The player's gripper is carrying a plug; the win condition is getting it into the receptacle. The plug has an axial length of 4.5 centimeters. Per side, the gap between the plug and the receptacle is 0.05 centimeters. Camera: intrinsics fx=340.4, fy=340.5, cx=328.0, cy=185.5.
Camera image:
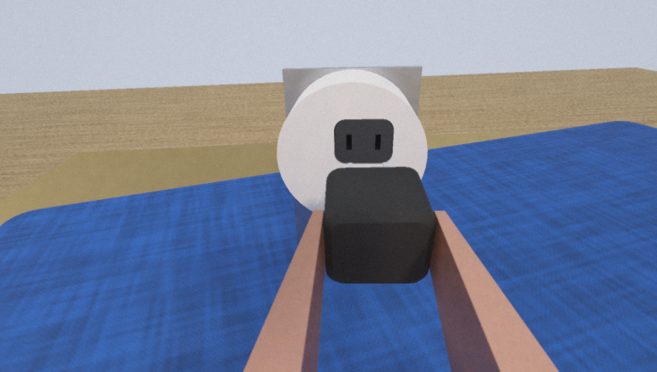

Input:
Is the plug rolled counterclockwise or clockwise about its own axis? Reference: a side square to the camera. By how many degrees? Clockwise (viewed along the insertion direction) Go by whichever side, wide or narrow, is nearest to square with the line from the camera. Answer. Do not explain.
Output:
8.4 degrees clockwise

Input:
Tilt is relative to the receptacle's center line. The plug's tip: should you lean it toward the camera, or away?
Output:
away

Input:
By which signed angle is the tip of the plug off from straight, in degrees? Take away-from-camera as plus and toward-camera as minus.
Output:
-5.6°

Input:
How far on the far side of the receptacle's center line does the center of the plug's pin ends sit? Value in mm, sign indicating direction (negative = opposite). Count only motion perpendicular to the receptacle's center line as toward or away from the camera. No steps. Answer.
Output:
1

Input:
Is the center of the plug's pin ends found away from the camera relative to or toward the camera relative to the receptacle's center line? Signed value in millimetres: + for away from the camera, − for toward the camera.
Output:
1
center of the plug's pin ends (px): x=367, y=169
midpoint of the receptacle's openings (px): x=363, y=142
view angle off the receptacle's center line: 20.2 degrees
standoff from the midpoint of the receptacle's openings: 28 mm
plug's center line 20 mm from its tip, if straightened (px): x=369, y=195
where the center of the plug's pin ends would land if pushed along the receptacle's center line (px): x=364, y=143
